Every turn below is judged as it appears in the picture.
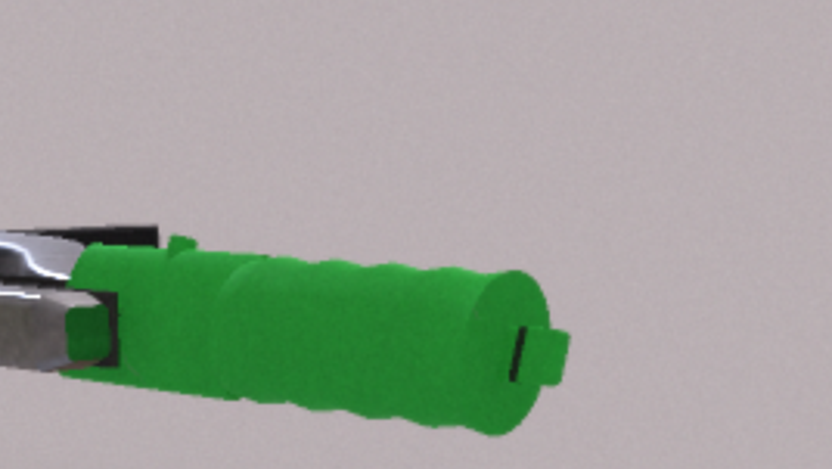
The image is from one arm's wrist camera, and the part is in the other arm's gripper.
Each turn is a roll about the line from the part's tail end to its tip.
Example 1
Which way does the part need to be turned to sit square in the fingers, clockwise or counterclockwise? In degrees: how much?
18 degrees counterclockwise
